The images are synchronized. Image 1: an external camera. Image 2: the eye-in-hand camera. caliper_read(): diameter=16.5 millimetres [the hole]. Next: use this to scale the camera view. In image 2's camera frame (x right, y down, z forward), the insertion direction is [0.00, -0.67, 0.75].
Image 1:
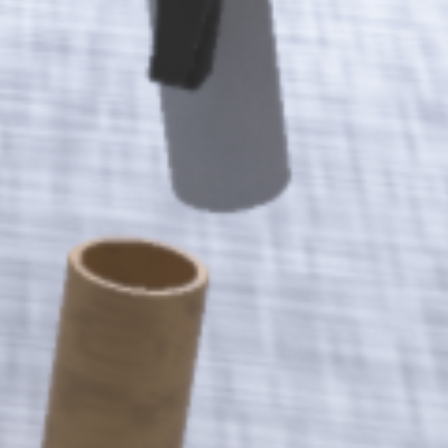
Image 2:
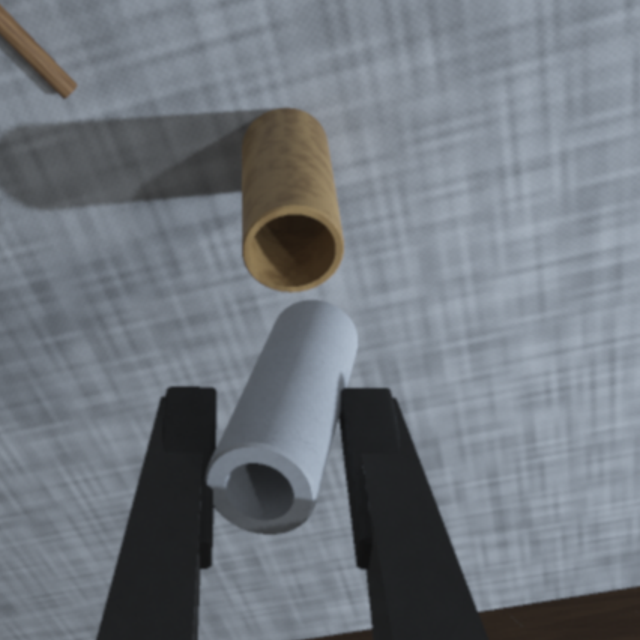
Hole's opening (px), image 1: [138, 265]
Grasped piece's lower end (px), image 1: [230, 179]
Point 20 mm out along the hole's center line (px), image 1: [157, 136]
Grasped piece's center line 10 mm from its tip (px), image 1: [223, 120]
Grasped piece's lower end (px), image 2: [314, 339]
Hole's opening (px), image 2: [293, 251]
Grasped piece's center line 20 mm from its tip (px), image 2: [295, 393]
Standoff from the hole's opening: 14.2 mm
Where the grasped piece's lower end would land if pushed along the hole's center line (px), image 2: [310, 294]
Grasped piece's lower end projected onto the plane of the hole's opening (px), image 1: [216, 271]
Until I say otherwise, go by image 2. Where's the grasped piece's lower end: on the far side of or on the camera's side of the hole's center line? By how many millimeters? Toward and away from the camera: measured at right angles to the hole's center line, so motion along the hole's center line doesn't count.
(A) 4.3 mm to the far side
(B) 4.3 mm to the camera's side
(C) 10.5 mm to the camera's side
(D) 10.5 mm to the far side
D
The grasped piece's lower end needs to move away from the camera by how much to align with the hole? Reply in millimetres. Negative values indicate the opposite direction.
-10.5
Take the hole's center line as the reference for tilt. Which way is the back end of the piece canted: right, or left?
It's canted left.
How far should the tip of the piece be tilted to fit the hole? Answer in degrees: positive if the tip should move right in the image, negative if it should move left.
-12°
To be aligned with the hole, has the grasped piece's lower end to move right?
No
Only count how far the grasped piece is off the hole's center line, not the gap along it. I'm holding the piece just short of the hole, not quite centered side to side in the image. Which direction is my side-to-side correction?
Leftward.
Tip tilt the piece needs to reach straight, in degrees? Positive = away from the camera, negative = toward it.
-12°
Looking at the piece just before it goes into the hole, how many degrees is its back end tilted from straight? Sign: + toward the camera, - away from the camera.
+12°
